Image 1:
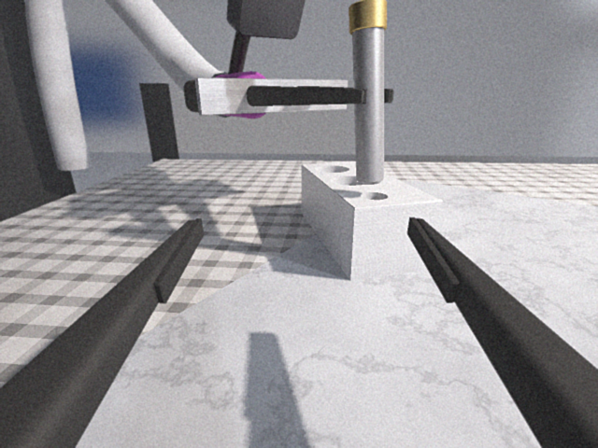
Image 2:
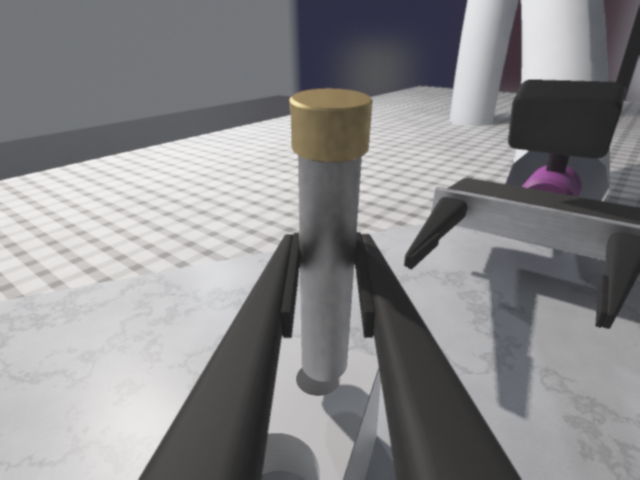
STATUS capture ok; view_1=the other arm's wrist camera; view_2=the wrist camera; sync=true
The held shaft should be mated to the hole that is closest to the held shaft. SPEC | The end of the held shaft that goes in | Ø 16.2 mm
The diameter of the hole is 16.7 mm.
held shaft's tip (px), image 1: [369, 182]
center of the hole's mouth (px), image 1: [374, 195]
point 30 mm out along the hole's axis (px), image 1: [378, 145]
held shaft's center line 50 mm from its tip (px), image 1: [368, 93]
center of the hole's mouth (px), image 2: [318, 377]
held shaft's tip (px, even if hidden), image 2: [324, 366]
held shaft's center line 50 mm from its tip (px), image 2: [327, 250]
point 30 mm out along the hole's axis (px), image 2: [316, 312]
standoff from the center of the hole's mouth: 8.1 mm
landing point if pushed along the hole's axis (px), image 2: [324, 382]
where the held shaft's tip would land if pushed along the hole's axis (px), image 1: [368, 195]

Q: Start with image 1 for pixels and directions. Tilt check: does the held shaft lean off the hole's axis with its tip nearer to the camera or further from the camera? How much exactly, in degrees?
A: nearer, 3°

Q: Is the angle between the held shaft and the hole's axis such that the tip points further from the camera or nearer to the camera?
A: nearer

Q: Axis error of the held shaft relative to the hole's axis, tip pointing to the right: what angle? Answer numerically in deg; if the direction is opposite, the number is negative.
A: +5

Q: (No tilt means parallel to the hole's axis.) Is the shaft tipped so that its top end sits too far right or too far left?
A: left
